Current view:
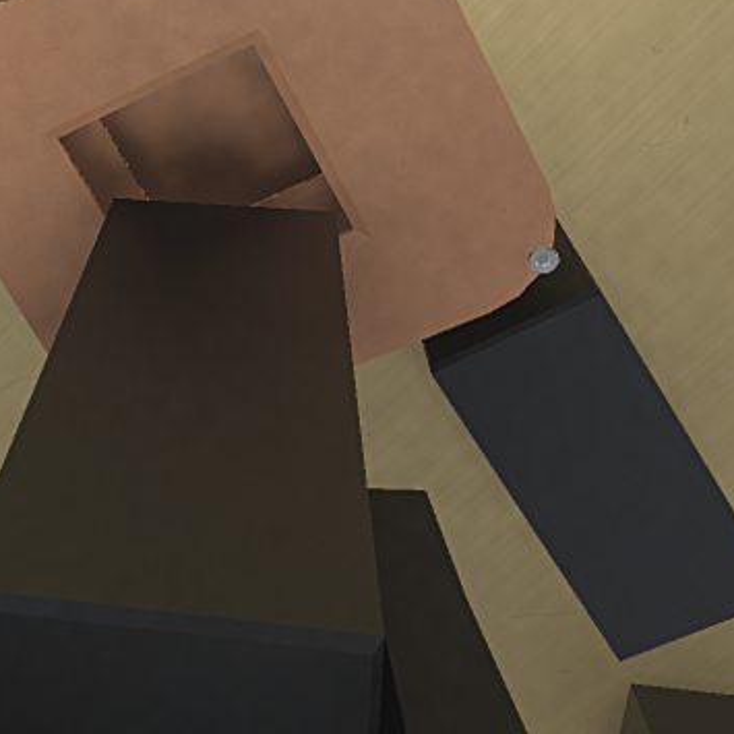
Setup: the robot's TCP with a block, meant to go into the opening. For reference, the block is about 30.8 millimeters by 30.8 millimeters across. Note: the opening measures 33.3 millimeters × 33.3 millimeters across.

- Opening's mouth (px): x=205, y=187
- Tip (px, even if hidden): x=221, y=303
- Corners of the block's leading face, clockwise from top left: x=120, y=201, x=329, y=214, x=320, y=404, x=119, y=387
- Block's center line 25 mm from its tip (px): x=207, y=413
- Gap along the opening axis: 11 mm
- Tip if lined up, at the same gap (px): x=202, y=224
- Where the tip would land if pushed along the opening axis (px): x=223, y=260
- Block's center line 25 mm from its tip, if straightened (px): x=215, y=427
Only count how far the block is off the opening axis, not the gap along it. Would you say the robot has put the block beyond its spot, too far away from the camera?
Yes
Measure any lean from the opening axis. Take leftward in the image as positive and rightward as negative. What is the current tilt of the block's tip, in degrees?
-2°
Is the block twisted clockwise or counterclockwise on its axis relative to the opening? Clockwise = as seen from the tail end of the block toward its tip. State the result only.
Clockwise
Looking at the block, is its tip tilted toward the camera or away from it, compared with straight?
away
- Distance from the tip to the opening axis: 13 mm
